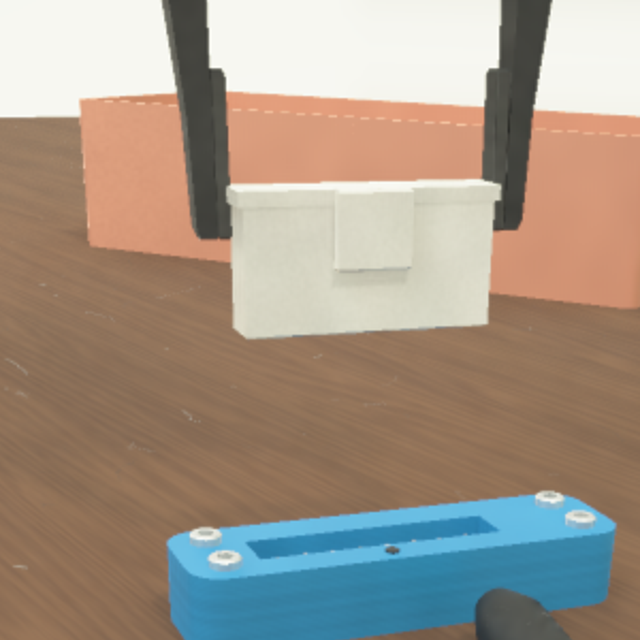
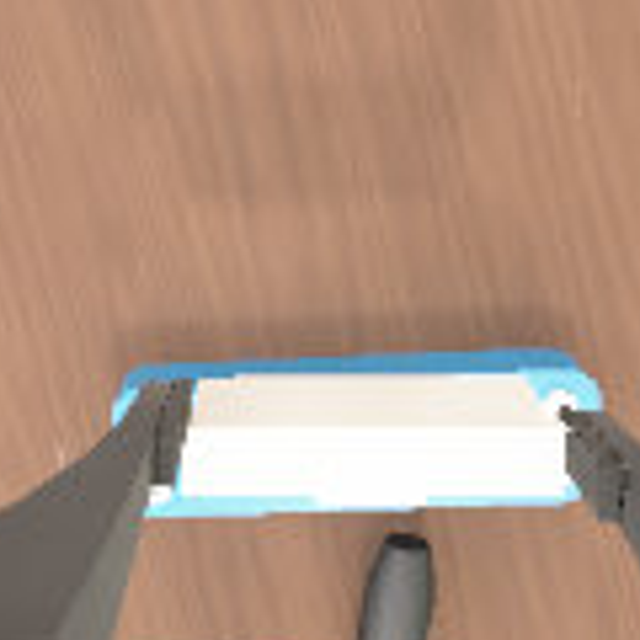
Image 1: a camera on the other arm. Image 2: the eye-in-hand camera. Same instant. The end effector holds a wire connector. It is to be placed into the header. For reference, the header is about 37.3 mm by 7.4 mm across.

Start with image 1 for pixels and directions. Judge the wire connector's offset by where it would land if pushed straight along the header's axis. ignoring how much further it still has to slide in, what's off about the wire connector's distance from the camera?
it's too far

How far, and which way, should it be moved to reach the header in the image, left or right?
2.7 mm right

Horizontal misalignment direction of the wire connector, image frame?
left
